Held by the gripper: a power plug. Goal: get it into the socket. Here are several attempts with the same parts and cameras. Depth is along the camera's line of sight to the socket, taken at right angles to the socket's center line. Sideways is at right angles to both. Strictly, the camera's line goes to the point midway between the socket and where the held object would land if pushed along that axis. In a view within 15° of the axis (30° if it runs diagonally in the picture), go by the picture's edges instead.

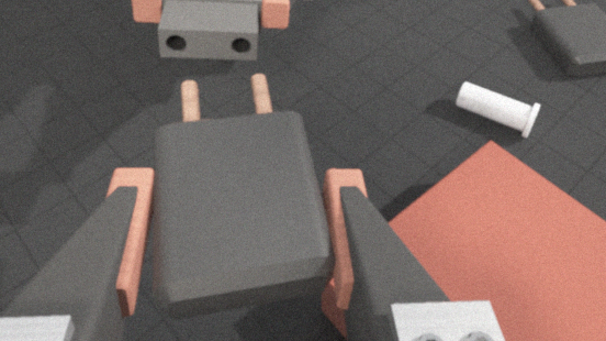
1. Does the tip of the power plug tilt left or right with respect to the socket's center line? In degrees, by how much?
Left, 8 degrees

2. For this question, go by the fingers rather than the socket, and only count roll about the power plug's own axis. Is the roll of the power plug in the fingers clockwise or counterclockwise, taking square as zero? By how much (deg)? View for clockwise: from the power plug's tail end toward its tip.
Counterclockwise, 3 degrees

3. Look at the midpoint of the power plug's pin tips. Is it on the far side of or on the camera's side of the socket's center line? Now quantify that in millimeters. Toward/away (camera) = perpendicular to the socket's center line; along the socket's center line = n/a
Far side, 1.7 mm

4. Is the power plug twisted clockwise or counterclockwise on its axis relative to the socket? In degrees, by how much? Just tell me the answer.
Counterclockwise, 4 degrees
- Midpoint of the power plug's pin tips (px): [224, 81]
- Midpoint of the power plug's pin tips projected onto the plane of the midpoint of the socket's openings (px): [226, 51]

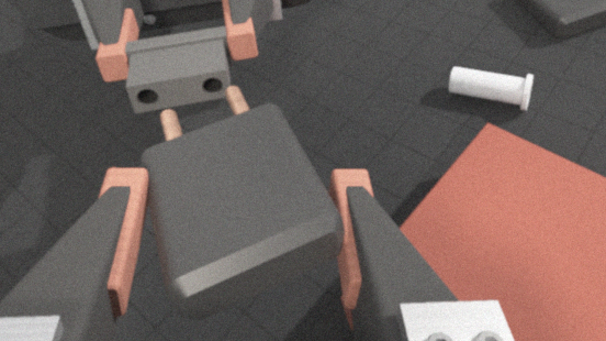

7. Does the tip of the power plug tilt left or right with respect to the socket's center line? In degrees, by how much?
Left, 10 degrees

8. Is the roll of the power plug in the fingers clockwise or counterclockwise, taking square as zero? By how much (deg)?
Counterclockwise, 15 degrees

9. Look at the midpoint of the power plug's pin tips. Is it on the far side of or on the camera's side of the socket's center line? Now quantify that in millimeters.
Camera's side, 1.3 mm

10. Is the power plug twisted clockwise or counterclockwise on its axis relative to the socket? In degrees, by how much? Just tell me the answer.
Counterclockwise, 5 degrees
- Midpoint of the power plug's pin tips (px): [200, 103]
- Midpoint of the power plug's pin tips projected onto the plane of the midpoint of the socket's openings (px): [199, 88]

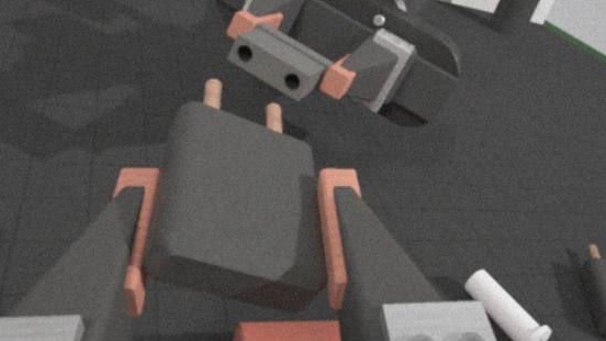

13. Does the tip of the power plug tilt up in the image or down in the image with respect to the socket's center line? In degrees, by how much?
Up, 30 degrees

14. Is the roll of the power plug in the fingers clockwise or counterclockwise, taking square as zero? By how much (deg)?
Clockwise, 25 degrees

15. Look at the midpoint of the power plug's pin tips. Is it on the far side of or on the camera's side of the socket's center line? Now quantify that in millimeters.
Camera's side, 1.2 mm

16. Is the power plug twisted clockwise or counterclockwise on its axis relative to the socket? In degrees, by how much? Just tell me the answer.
Clockwise, 6 degrees
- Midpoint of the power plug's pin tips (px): [244, 96]
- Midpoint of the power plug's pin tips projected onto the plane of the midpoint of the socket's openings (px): [277, 78]

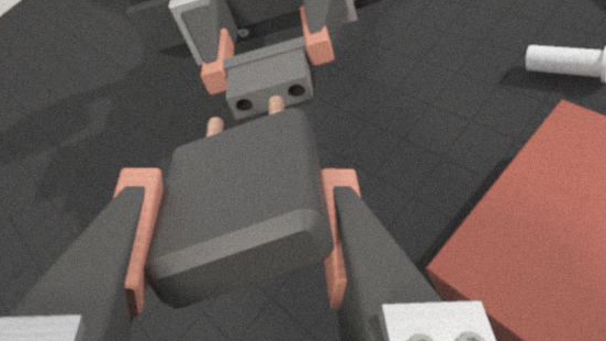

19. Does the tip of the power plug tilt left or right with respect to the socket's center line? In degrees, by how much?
0 degrees

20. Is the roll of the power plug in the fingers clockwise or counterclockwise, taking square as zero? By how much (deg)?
Counterclockwise, 24 degrees

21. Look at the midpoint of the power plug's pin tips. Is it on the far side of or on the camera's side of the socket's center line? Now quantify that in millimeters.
Camera's side, 12.9 mm

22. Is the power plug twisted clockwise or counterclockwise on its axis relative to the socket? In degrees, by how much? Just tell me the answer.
Counterclockwise, 3 degrees
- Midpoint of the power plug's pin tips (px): [246, 112]
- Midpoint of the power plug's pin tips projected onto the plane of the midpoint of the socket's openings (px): [247, 67]

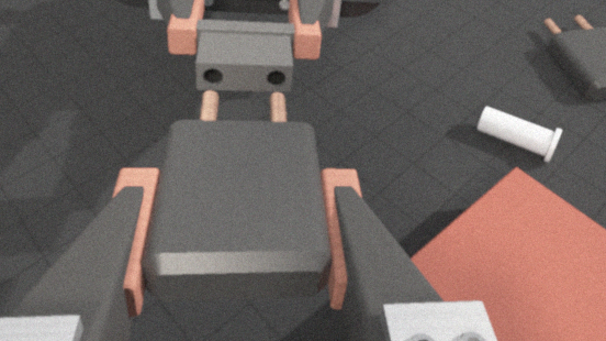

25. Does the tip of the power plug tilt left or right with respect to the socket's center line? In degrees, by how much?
0 degrees

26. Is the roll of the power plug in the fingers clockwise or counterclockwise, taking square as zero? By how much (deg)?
0 degrees

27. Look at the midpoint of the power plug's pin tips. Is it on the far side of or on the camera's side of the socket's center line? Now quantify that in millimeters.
0.0 mm

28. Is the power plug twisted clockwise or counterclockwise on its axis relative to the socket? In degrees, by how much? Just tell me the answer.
0 degrees
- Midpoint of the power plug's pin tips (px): [244, 96]
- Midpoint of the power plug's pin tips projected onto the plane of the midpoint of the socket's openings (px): [244, 77]

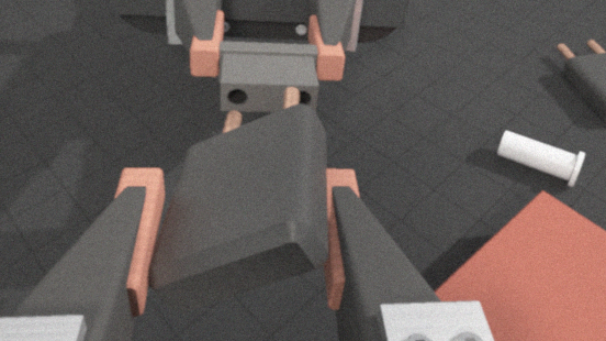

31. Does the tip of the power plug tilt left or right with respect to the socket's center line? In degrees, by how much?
Right, 6 degrees

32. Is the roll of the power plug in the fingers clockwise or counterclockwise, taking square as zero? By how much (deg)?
Counterclockwise, 31 degrees

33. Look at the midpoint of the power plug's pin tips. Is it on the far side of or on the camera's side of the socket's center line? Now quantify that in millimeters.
Far side, 0.1 mm

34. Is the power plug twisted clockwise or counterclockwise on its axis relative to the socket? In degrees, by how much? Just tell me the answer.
Counterclockwise, 31 degrees
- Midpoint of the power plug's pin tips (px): [262, 104]
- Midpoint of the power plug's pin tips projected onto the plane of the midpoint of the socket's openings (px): [262, 98]

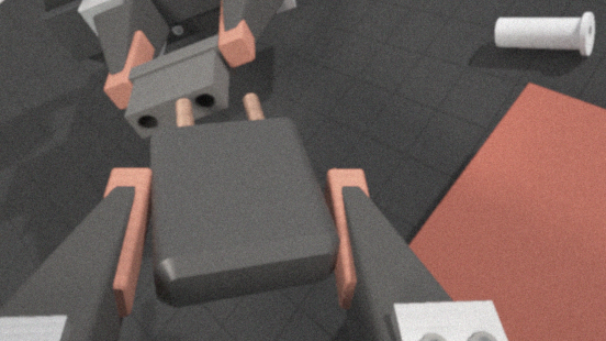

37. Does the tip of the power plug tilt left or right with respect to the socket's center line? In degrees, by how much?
Left, 8 degrees

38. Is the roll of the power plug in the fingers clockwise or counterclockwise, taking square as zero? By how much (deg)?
0 degrees

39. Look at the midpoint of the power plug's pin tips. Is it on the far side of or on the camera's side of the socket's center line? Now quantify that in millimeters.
Camera's side, 8.7 mm

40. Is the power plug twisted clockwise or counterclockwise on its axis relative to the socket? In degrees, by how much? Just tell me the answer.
Clockwise, 27 degrees
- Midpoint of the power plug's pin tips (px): [217, 101]
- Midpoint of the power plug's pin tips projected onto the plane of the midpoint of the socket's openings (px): [218, 93]
